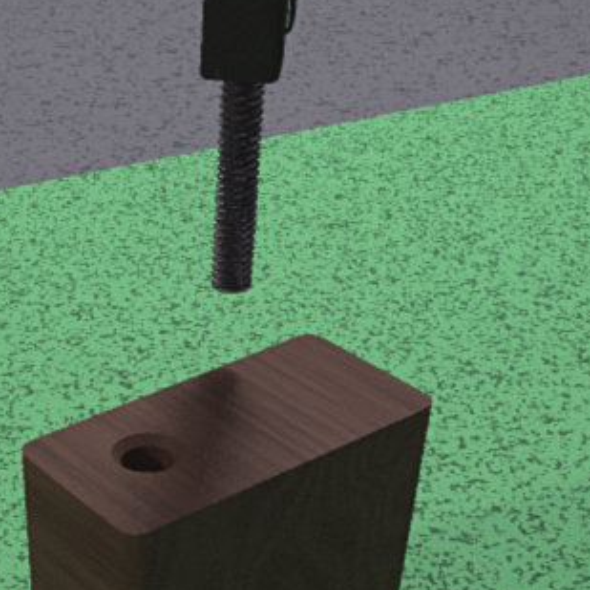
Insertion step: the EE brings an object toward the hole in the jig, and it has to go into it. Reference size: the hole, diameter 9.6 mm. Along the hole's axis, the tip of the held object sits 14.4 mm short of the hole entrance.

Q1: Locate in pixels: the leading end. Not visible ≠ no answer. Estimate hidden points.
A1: [231, 287]
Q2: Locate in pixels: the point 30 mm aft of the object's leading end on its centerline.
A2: [241, 117]
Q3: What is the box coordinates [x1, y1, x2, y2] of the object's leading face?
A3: [210, 280, 252, 294]
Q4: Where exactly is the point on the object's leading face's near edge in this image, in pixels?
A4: [231, 294]
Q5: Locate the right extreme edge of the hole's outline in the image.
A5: [174, 452]
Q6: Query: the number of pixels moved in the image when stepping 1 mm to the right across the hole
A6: 5.7
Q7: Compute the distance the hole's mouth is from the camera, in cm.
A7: 23.1 cm
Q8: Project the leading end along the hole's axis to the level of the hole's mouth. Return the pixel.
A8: [227, 356]
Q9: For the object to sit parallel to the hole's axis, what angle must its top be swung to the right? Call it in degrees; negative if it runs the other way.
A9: -0.4
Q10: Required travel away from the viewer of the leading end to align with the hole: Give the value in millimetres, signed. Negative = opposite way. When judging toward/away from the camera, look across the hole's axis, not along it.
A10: -34.8
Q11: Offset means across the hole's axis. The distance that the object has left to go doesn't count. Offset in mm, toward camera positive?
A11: -34.8 mm
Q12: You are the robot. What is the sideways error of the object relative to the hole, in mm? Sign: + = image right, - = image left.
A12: +14.1 mm
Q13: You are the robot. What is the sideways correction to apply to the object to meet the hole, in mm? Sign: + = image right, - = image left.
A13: -14.1 mm
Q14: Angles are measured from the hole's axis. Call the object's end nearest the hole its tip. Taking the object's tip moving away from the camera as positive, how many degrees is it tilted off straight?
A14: -6.3°
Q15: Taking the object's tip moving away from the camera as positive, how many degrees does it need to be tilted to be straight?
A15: 6.3°
